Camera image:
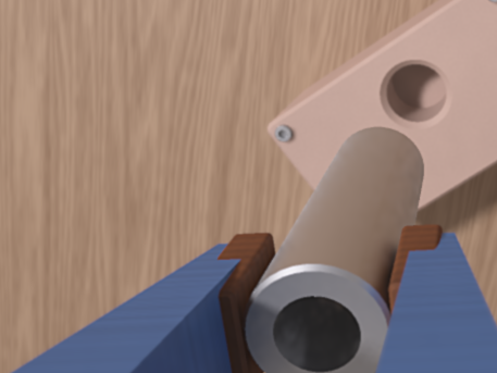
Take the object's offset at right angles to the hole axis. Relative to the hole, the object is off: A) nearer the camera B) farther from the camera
A
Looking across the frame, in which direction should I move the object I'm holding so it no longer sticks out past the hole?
To the right.
